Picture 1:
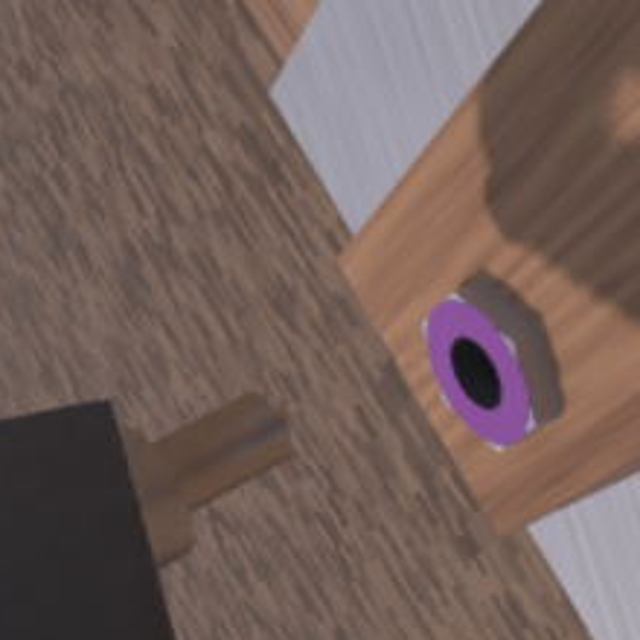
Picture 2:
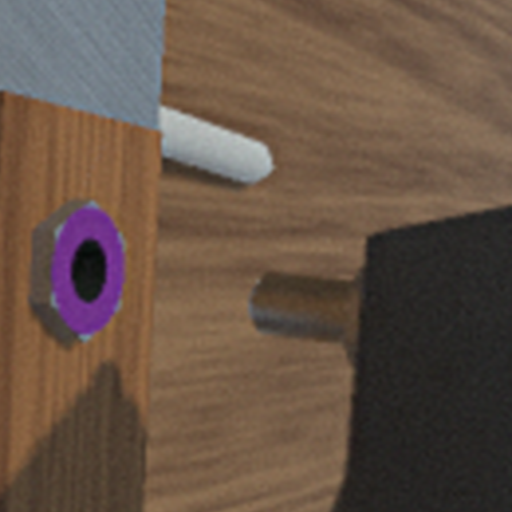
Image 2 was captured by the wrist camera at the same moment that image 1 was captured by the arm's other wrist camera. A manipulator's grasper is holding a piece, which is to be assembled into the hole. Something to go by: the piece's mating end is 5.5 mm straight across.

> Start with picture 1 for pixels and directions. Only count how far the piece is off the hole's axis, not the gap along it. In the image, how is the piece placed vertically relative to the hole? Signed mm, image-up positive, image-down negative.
+2.8 mm
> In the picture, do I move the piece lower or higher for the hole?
Move it lower in the picture.
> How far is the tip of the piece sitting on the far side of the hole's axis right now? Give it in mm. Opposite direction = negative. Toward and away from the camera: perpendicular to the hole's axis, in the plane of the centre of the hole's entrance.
-1.7
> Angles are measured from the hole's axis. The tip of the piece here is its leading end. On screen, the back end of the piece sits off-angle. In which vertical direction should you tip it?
Up
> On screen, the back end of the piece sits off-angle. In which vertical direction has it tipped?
Down
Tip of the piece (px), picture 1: [276, 421]
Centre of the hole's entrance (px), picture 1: [476, 373]
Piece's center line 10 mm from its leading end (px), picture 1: [159, 484]
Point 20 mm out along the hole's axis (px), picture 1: [236, 482]
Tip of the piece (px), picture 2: [260, 301]
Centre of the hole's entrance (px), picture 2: [89, 270]
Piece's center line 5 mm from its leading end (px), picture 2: [310, 308]
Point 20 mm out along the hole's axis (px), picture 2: [290, 277]
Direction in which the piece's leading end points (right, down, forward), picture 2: [-0.86, -0.09, 0.51]
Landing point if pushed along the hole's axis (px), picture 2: [102, 295]
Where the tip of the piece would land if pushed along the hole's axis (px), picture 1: [469, 334]
